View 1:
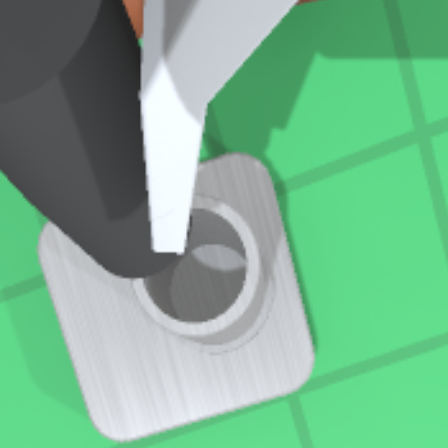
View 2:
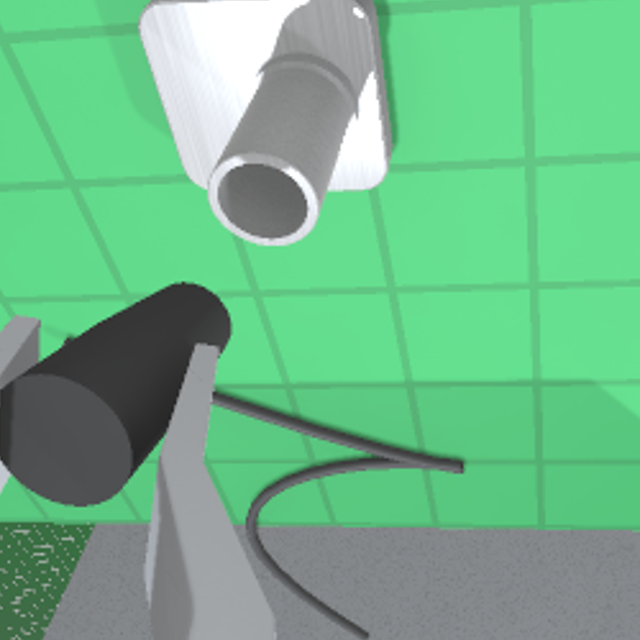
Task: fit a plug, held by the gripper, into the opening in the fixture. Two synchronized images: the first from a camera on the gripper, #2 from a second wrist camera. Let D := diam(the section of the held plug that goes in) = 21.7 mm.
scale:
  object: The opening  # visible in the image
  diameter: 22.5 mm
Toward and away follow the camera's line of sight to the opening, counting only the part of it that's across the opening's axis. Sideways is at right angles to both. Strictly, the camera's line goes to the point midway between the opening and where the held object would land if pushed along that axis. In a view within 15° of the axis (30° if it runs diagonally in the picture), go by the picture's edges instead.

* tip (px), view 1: [138, 224]
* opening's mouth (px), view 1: [193, 266]
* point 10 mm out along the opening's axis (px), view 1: [188, 259]
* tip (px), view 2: [191, 321]
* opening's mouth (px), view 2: [262, 202]
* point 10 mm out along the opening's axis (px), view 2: [252, 226]
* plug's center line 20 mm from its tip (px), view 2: [142, 366]
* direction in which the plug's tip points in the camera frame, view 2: [0.15, -0.36, 0.92]
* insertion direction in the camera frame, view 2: [0.08, -0.65, 0.76]
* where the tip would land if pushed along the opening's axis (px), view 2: [248, 198]
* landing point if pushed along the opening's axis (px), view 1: [176, 264]
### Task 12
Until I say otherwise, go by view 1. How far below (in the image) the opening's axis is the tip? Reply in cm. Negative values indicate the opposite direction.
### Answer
0.0
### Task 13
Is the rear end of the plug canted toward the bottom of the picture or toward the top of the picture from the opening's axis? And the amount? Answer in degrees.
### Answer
up, 17.9°
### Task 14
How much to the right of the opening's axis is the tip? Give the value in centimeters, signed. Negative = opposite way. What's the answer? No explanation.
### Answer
-0.4
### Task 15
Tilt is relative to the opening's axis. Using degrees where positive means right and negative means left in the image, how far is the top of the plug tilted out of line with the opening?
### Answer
-8.3°
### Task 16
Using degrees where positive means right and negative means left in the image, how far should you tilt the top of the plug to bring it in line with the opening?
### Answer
8.3°
